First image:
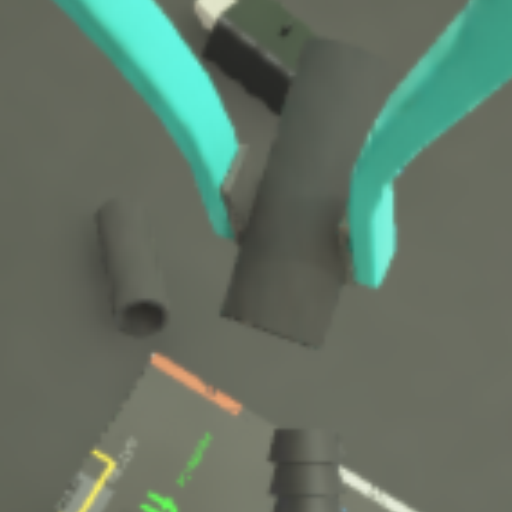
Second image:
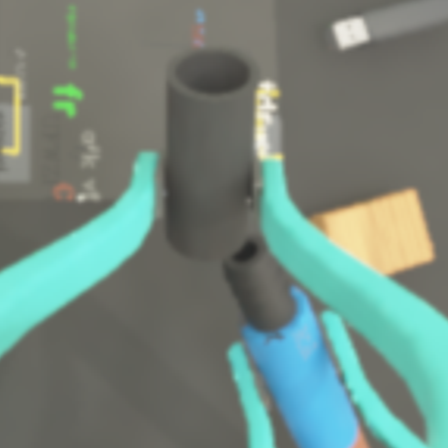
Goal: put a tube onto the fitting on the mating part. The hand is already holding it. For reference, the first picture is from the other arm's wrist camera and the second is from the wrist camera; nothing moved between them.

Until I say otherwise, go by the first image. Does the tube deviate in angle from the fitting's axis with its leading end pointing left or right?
Left

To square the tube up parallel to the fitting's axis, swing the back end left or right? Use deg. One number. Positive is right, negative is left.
-20

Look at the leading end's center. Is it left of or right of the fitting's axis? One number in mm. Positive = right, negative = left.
-4.7

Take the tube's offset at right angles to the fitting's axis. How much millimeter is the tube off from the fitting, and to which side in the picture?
4.7 mm to the left

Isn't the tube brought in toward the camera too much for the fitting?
Yes

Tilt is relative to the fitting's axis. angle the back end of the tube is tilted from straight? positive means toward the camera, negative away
+4°

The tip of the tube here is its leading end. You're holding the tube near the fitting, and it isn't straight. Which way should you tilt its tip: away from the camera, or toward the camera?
toward
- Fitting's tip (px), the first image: (305, 428)
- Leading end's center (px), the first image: (270, 333)
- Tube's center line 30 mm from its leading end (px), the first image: (341, 112)
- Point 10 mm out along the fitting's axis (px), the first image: (304, 358)
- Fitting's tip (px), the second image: (244, 251)
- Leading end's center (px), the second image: (205, 232)
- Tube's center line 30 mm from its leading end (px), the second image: (211, 103)
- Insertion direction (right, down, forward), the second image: [0.32, 0.72, 0.61]
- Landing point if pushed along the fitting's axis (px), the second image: (227, 277)
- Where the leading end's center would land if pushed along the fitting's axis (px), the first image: (273, 429)

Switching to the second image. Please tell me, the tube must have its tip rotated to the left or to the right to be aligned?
To the right.

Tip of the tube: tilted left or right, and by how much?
Left by 20°

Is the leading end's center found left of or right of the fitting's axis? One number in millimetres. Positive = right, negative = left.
-5.0

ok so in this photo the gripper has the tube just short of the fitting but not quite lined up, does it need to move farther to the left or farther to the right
farther to the right
